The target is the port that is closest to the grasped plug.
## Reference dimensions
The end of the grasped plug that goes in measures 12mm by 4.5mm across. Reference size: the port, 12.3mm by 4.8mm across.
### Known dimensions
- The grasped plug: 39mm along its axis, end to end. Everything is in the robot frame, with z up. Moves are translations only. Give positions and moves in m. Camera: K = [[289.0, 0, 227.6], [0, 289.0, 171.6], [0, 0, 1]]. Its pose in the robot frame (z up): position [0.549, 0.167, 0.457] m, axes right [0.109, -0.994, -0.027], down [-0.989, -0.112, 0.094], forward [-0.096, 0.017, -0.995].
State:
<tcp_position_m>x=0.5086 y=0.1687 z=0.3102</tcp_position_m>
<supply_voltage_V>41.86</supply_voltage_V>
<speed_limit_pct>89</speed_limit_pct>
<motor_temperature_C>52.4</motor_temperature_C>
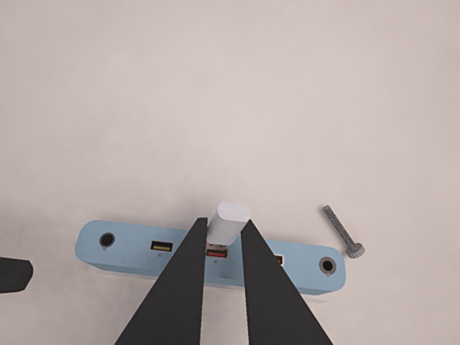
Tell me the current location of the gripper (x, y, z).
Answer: x=0.5086 y=0.1687 z=0.3102

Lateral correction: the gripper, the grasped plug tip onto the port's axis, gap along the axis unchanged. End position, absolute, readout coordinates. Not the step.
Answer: x=0.5073 y=0.1667 z=0.3110

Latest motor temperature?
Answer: 52.4 C
